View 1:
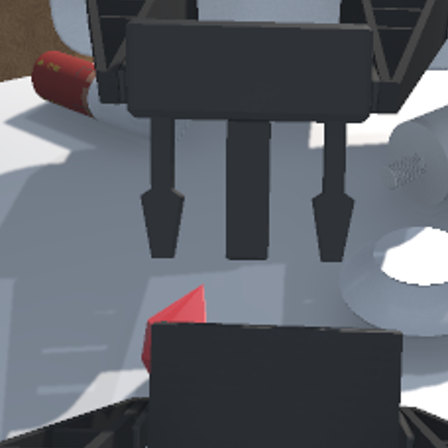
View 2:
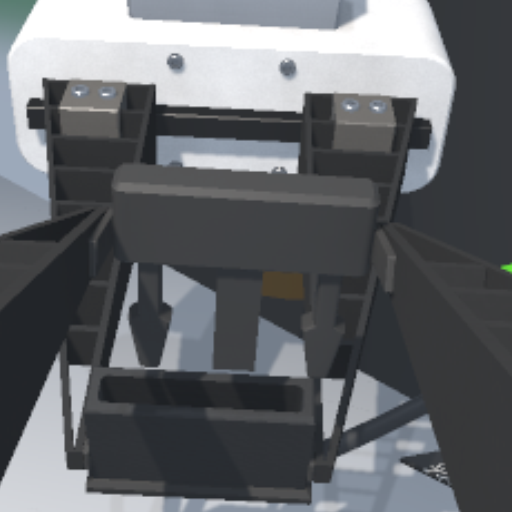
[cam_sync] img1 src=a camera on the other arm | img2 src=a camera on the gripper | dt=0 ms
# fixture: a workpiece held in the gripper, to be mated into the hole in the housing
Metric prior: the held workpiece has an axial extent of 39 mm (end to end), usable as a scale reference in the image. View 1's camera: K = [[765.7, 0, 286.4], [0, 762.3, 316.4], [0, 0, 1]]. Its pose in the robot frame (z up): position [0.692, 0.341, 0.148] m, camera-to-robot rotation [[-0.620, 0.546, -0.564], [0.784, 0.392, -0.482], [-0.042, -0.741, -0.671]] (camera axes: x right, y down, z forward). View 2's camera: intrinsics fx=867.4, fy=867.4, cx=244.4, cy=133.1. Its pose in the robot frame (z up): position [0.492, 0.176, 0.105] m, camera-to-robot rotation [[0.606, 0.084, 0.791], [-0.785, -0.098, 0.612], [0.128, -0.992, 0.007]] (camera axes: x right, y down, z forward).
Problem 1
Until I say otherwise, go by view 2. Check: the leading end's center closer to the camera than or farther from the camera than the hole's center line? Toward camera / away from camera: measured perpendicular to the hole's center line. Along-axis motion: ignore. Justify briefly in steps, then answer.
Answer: View 2: leading end at [233, 363], hole at [201, 393]
View 1: leading end at [247, 259], hole at [277, 325]
Let g be the gap along the axis, d the offset away from view 2's camera, and s the offset to the right in view 2
s ≈ 5.7 mm
In view 2 it looks 5.1 mm out along the axis: 0.53 g + 0.85 d - 0.03 s = 5.1
In view 1 it looks 11.5 mm out along the axis: 1.0 g - 0.02 d = 11.5
Solving: g = 11.5 mm, d = -1.0 mm
So: closer

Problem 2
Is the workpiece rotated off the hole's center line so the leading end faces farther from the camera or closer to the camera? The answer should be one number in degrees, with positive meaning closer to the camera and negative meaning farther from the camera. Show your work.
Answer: If it were straight, the workpiece would be seen about 34° from end-on
It's seen about 43° from end-on
Its rear end leans 43 - 34 = 9° farther from the camera, so its leading end points closer to the camera
So: +9
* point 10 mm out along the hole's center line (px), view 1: [279, 268]
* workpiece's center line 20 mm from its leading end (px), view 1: [248, 142]
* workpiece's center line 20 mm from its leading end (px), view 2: [239, 276]
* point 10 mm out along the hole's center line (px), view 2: [201, 362]
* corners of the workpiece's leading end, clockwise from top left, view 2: [141, 348], [326, 360], [327, 378], [138, 366]
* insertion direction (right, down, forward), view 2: [-0.04, 0.75, 0.66]
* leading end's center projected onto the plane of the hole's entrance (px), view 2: [231, 399]
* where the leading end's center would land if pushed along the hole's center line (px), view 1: [244, 324]
